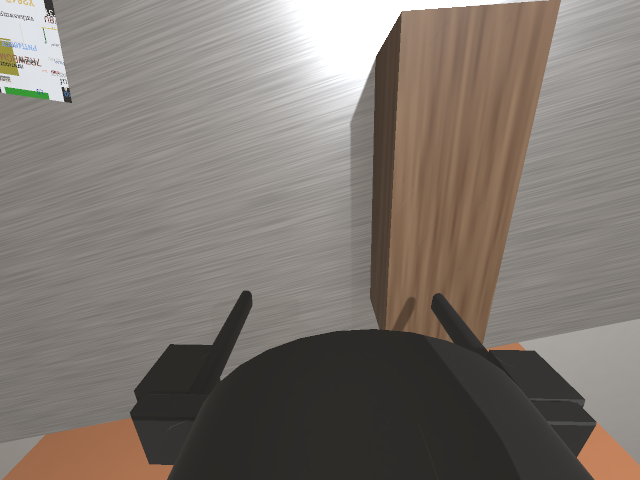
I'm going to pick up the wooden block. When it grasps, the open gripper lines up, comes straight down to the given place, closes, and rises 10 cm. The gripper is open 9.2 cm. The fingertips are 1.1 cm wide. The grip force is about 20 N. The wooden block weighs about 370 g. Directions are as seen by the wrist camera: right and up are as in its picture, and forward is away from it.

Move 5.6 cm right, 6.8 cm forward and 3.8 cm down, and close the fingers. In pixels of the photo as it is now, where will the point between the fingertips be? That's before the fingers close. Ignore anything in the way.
(404, 327)

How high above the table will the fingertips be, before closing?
2.4 cm

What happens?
The fingers miss it, and close on air.

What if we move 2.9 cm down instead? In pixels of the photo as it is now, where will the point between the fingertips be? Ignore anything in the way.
(341, 354)

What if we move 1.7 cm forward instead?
(338, 292)

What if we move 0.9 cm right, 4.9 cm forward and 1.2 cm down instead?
(348, 299)

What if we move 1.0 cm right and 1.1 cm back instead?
(364, 304)
